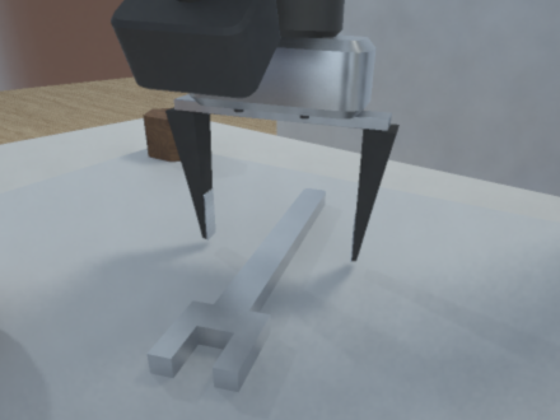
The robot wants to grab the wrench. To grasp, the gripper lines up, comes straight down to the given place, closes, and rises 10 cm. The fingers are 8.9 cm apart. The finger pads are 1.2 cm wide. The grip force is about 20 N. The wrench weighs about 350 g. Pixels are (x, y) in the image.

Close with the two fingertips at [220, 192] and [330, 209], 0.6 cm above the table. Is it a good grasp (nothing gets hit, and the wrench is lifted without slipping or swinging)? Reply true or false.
false
